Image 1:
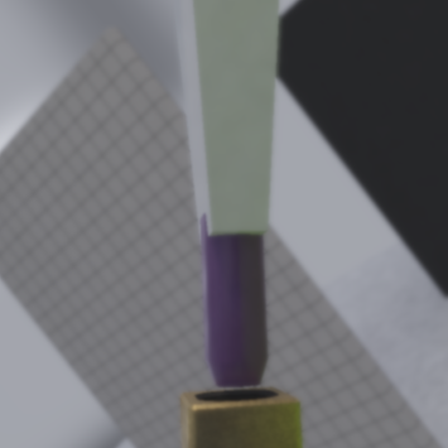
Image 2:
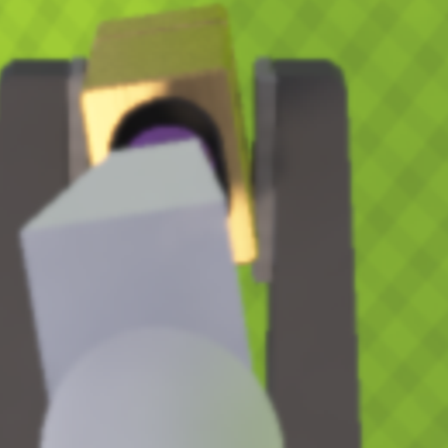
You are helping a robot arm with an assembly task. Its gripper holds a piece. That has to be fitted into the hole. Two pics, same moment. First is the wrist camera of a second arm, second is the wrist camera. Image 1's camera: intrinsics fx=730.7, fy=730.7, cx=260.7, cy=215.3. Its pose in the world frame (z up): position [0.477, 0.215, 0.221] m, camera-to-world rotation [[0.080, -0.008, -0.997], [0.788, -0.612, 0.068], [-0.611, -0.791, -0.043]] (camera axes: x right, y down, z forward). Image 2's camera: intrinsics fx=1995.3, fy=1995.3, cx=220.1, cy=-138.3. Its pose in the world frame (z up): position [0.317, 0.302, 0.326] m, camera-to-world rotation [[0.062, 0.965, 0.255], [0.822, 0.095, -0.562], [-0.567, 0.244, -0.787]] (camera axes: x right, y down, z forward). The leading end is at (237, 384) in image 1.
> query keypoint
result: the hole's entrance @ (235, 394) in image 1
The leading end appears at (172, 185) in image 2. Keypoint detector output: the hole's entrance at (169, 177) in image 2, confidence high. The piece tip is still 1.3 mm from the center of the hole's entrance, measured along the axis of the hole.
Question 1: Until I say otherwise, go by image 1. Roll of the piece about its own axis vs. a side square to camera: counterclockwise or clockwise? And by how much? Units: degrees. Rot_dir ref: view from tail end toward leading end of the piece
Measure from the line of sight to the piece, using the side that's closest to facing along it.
7 degrees counterclockwise
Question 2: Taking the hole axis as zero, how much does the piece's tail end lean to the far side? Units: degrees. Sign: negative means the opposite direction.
0
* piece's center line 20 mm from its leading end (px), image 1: (231, 225)
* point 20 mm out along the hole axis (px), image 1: (229, 236)
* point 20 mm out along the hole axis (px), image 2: (165, 251)
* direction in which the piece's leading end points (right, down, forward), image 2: [-0.01, -0.12, 0.99]
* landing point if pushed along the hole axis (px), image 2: (172, 180)
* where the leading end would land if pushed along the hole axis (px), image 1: (237, 395)
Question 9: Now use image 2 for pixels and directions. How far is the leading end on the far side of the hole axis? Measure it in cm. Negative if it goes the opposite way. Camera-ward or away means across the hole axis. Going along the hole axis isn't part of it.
0.0
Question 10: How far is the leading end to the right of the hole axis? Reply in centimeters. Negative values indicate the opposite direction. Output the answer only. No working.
0.0
